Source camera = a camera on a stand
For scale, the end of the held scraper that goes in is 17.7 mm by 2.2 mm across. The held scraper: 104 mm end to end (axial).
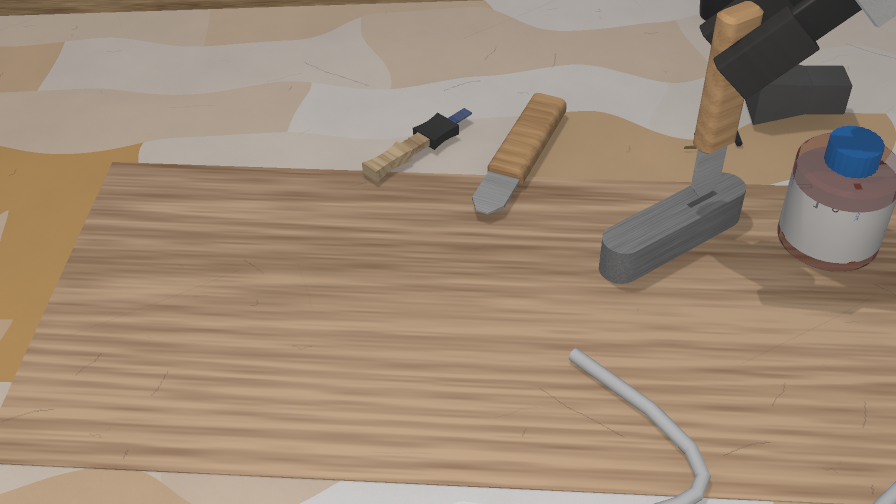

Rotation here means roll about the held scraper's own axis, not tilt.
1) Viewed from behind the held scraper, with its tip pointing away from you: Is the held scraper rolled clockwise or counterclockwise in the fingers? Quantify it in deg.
28° counterclockwise
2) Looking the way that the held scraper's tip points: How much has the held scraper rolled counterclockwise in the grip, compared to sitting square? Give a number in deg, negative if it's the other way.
28
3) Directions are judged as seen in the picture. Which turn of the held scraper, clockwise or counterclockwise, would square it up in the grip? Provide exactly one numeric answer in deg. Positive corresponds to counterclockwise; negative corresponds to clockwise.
-28
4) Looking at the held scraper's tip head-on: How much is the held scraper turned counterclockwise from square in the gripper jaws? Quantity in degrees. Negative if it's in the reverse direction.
-28
